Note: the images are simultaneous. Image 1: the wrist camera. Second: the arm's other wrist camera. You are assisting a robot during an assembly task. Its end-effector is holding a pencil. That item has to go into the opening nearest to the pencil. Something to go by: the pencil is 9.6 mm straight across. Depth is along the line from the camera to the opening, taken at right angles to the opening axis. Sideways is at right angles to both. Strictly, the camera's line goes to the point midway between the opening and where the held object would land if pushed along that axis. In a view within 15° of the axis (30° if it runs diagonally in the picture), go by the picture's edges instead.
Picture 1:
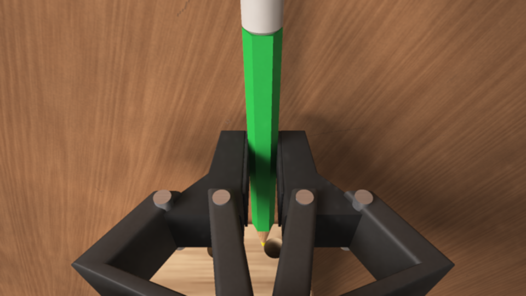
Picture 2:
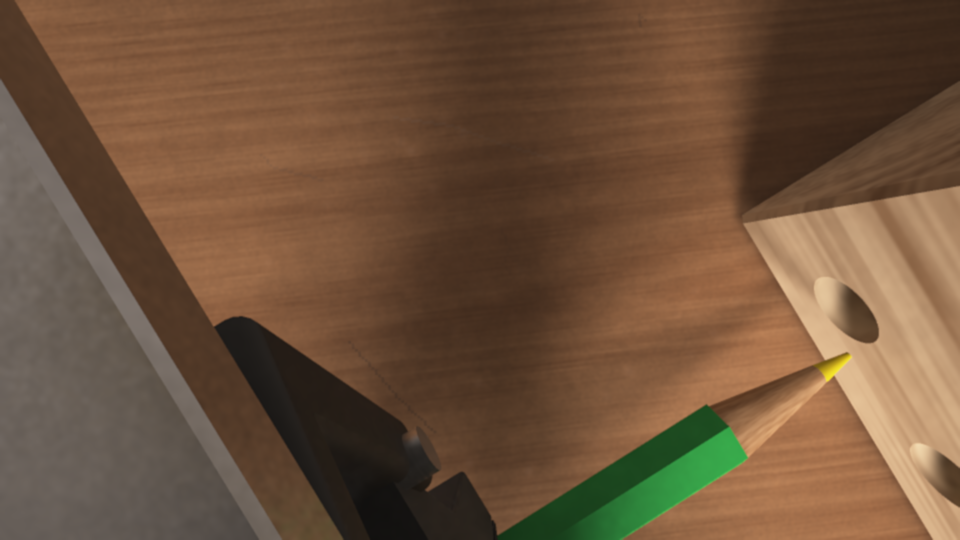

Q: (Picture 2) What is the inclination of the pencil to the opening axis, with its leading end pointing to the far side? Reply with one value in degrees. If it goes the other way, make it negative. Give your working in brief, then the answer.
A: If it were straight, the pencil would be seen about 66° from end-on
It's seen about 65° from end-on
Its back end leans 66 - 65 = 1° to the near side, so its leading end points to the far side
Final answer: 1
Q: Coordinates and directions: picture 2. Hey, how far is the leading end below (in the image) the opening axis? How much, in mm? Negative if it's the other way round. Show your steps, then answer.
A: Leading end at (848, 355), opening at (844, 310)
Gap along the axis ≈ 2.8 mm
Pushed straight in, it lands at (865, 344)
Its miss has a component of 40.8 px toward the bottom of the picture
Scale that way ≈ 7.92 px/mm
Offset = 40.8 / 7.92 = 5.2 mm
Final answer: 5.2
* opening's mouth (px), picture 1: (274, 247)
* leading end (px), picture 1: (263, 245)
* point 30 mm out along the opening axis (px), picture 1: (276, 214)
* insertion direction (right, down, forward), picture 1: [0.01, 0.70, 0.72]
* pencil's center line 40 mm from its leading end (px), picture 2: (606, 508)
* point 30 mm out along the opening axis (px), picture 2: (663, 423)
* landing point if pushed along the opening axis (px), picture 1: (263, 247)
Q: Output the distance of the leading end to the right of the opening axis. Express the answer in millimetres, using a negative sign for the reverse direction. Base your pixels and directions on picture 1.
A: -5.6
